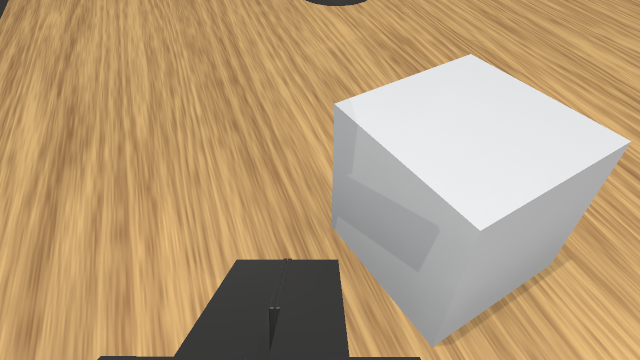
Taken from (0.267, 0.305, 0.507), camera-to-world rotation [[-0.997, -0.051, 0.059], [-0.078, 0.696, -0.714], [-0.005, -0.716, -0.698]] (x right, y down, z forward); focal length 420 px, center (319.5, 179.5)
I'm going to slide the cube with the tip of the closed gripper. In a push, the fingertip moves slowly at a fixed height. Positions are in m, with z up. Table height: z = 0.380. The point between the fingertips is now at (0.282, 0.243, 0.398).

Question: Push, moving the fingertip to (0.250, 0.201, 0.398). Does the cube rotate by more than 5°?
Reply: Yes.
